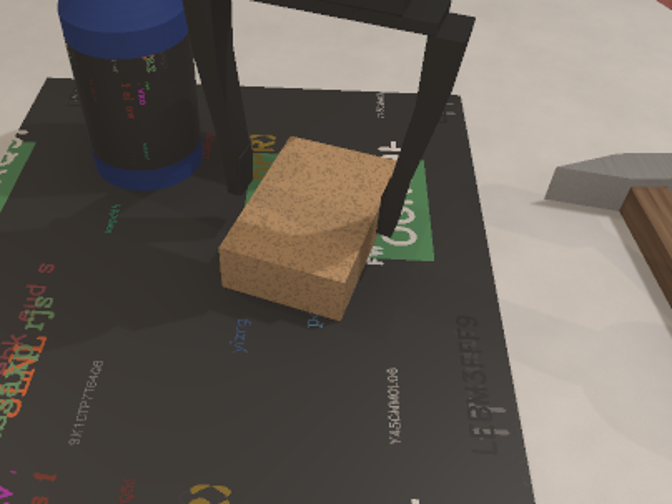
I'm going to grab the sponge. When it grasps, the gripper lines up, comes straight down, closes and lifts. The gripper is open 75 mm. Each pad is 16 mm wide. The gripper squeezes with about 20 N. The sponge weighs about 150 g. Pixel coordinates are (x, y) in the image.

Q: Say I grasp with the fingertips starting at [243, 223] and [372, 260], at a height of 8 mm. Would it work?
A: Yes
